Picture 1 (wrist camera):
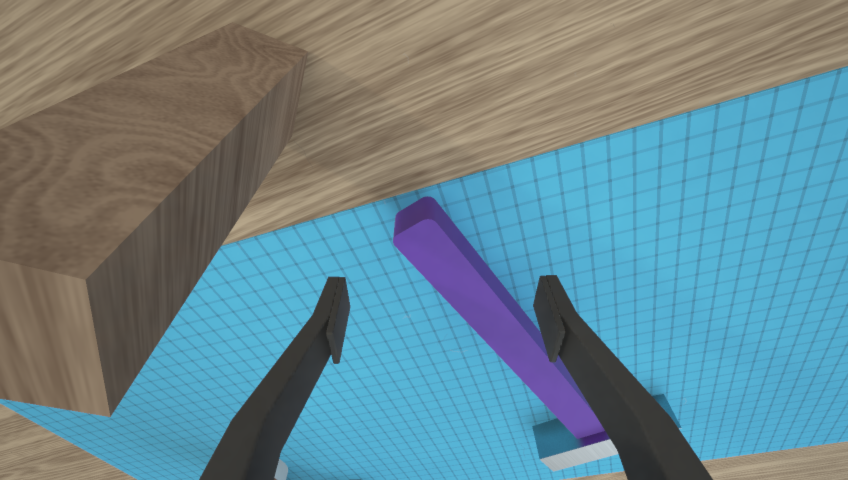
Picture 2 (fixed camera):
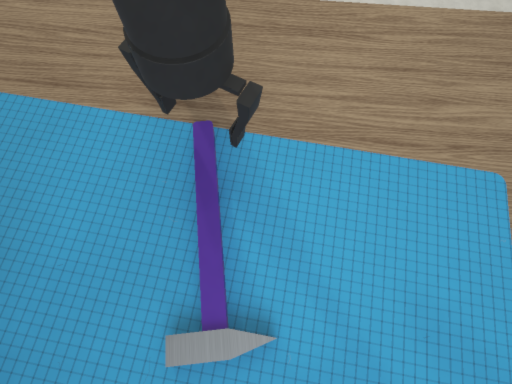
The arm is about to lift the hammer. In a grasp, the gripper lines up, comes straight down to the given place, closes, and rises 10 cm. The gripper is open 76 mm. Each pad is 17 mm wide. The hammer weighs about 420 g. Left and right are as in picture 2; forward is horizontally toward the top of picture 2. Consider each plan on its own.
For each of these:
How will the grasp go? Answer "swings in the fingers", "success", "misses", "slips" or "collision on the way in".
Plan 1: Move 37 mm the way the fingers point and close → swings in the fingers
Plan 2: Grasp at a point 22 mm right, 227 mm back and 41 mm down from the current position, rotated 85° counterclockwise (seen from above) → success
